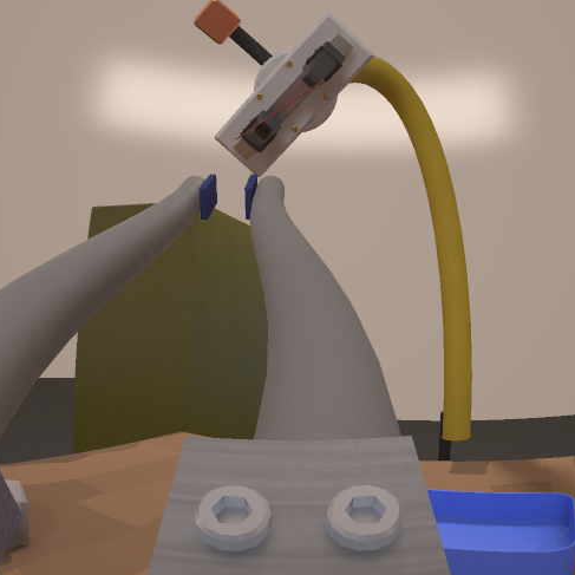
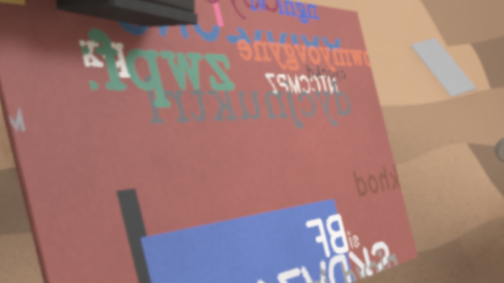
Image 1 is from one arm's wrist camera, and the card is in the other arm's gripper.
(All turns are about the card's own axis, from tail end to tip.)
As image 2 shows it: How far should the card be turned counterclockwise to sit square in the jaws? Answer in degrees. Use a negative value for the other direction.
-13

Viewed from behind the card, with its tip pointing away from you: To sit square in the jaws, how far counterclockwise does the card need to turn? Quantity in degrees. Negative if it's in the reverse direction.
-13

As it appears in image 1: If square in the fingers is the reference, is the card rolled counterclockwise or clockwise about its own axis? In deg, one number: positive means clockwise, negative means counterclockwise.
13
